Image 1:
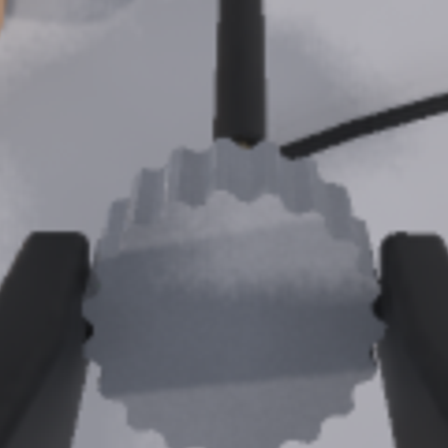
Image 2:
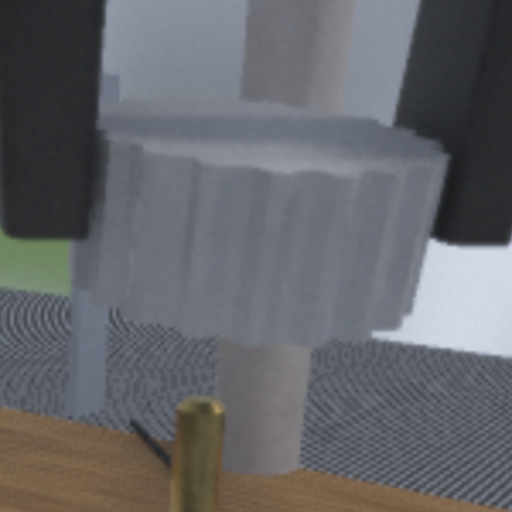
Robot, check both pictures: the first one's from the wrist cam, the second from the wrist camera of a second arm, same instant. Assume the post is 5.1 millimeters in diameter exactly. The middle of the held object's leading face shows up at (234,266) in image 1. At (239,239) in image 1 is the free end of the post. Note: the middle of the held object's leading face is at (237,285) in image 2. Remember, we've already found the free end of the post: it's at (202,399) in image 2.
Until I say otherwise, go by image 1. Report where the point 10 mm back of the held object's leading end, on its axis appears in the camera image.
(233,311)
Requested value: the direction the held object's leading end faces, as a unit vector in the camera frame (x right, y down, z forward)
[-0.02, -0.26, 0.96]
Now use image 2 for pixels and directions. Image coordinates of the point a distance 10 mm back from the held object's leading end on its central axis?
(254,176)
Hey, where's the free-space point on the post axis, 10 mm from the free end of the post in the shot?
(210,299)
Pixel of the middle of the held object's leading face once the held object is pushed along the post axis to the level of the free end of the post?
(226,412)
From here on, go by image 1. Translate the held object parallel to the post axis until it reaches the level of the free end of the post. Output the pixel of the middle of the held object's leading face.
(234,203)
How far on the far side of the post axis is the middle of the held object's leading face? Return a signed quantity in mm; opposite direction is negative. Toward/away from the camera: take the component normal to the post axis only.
-5.5
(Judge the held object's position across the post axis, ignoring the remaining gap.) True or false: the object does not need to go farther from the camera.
False
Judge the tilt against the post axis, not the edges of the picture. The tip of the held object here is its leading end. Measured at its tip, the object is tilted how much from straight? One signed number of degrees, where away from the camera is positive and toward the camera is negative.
+10°
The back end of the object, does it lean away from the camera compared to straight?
No
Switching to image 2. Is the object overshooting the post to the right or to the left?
right
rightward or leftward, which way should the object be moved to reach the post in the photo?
leftward
